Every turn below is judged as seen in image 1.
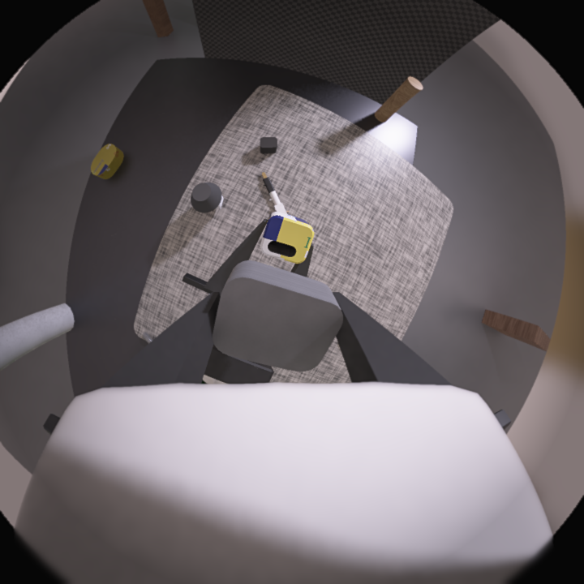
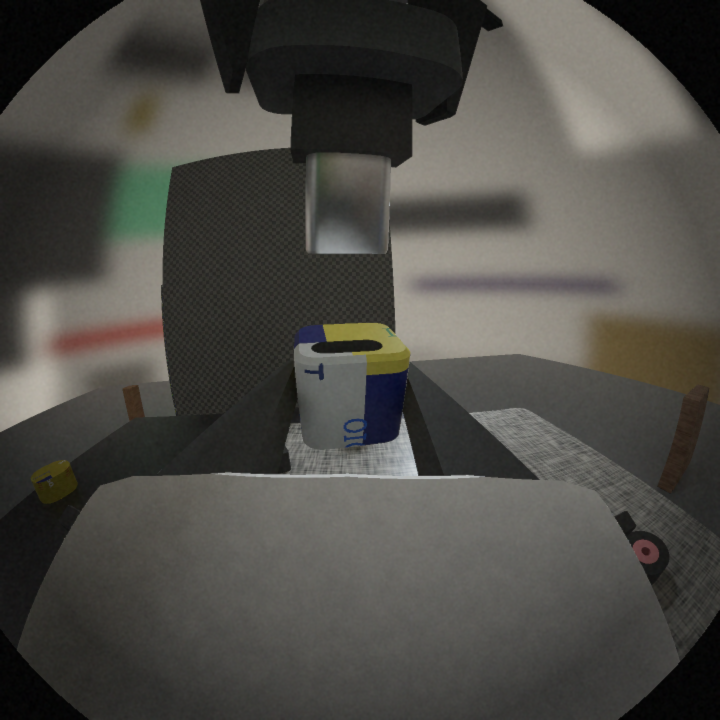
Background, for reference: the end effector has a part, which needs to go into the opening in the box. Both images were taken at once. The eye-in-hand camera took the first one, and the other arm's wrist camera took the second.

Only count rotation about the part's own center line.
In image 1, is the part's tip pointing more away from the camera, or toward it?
away
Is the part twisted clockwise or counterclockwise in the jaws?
clockwise
